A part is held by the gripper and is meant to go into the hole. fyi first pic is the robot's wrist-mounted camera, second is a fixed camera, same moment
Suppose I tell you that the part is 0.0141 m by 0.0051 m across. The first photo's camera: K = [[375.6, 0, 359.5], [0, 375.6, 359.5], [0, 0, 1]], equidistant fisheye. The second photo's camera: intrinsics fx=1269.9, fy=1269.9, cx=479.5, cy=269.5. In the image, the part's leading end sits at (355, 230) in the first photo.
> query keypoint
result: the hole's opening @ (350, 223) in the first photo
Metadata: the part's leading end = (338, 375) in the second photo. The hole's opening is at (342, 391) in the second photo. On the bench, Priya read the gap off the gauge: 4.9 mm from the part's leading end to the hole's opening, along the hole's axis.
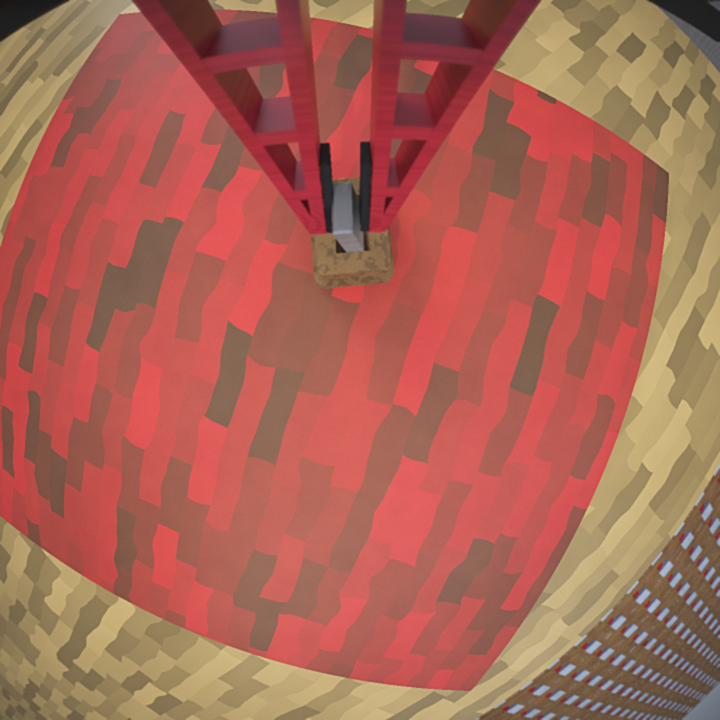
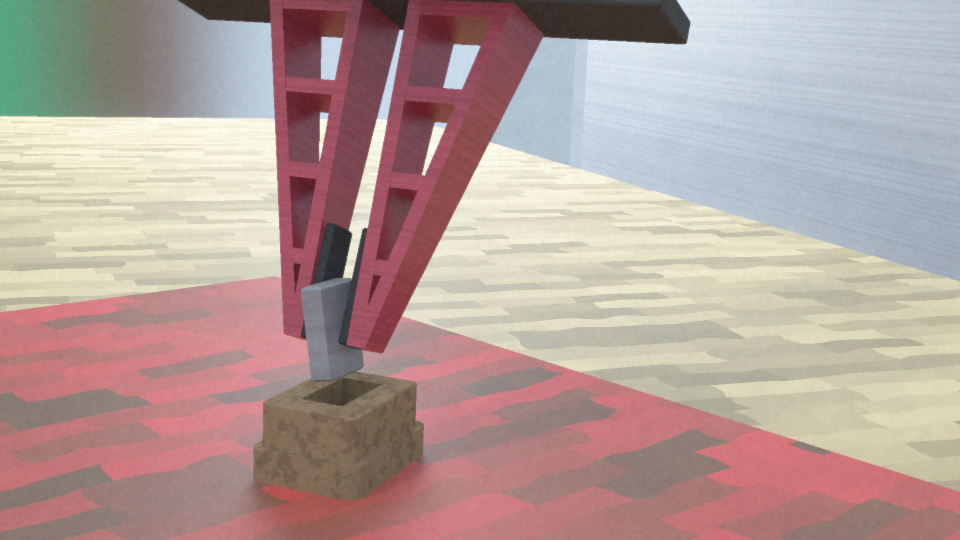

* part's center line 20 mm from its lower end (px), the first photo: (342, 208)
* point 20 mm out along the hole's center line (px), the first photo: (350, 201)
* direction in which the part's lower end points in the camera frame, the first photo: [0.15, -0.05, 0.99]
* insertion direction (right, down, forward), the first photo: [-0.02, -0.06, 1.00]
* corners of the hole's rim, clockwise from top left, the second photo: (300, 398), (342, 377), (382, 384), (342, 406)
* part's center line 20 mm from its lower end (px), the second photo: (328, 288)
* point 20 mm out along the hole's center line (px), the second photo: (344, 306)
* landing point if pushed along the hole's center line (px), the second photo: (338, 396)
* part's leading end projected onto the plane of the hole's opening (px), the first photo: (354, 234)
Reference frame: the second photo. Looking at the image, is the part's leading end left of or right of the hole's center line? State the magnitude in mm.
left, 1 mm
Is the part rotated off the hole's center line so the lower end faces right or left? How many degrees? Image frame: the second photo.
right, 7.7 degrees
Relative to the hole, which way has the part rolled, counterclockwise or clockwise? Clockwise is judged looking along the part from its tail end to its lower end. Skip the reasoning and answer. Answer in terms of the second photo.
clockwise
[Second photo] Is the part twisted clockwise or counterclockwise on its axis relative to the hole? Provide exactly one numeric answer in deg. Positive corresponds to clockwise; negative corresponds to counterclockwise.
3.0
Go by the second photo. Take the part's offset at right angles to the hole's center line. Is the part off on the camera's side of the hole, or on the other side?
the camera's side
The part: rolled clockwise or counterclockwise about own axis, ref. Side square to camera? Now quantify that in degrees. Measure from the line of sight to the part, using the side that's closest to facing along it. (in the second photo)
clockwise, 33.5 degrees
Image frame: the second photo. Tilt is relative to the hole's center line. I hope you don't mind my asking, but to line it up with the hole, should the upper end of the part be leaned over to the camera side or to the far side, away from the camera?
Camera side
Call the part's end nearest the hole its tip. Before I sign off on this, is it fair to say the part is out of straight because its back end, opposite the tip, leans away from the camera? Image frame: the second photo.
Yes
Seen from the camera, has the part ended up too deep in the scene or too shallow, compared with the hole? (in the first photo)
Too shallow
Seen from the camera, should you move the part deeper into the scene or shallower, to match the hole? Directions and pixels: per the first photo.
Deeper
